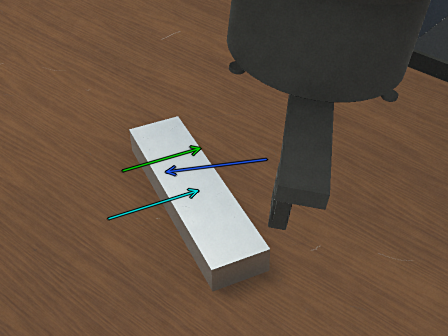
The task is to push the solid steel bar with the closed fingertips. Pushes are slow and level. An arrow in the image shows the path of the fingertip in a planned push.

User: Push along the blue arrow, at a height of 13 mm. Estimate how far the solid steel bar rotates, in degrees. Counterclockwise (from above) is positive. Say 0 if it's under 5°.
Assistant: 26

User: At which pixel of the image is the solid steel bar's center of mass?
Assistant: (193, 194)

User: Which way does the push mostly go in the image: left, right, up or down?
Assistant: left

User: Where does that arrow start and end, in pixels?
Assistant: From (266, 159) to (166, 171)
